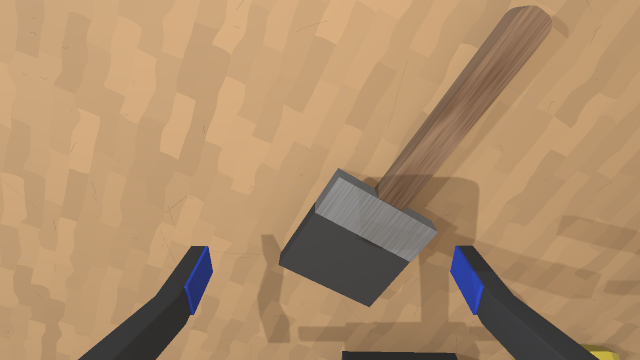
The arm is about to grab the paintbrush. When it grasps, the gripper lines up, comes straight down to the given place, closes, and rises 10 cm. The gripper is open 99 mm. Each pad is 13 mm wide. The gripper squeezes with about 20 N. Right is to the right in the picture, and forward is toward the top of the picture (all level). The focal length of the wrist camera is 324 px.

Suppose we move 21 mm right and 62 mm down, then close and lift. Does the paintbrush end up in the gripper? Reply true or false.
true

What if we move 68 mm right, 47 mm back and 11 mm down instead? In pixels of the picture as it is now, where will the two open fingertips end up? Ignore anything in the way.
[367, 321] and [565, 321]

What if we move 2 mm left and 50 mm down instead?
[235, 200] and [414, 200]

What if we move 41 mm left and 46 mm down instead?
[162, 204] and [345, 203]
